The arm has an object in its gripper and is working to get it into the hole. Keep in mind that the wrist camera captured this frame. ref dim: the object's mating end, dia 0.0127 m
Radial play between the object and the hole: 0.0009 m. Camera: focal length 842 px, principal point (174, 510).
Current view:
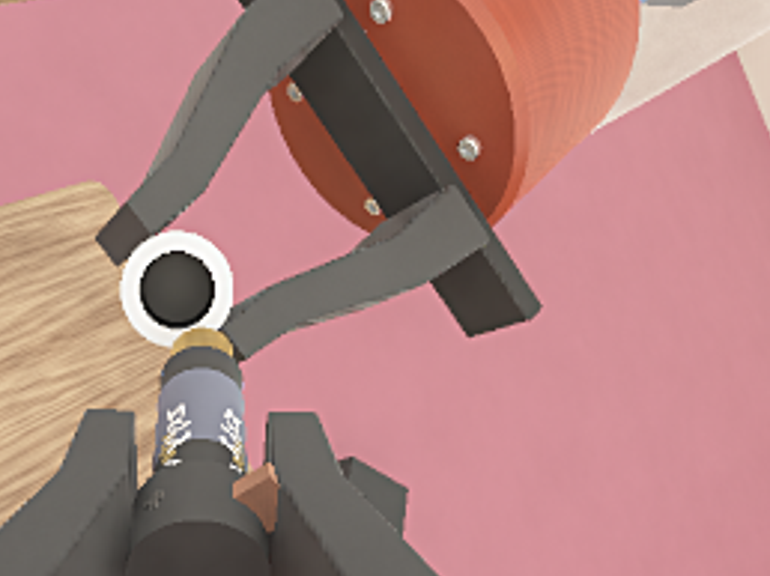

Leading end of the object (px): (201, 354)
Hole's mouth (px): (177, 290)
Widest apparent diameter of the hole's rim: 74 px
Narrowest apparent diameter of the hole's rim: 71 px
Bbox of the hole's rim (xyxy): [141, 253, 212, 327]
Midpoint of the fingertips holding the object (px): (199, 469)
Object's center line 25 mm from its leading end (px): (200, 422)
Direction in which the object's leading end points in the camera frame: [0.03, -0.63, 0.78]

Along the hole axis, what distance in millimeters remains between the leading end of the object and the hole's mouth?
Unclear when looking along the axis: roughly 0 to 19 mm. A look from the side would help.
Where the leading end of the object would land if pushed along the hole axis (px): (201, 351)
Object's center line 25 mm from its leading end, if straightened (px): (205, 372)

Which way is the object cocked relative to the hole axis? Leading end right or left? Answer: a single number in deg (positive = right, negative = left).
+2

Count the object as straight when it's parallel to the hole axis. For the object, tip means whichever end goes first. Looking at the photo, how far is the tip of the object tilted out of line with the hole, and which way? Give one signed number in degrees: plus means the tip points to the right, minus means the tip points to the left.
2°

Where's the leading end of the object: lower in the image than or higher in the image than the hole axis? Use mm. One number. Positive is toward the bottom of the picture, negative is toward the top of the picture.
+12.2

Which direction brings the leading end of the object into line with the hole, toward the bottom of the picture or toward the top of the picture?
Up

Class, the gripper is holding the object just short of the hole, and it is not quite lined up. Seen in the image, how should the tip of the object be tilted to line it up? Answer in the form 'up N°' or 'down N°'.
down 22°

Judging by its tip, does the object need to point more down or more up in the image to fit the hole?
down
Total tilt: 22 deg
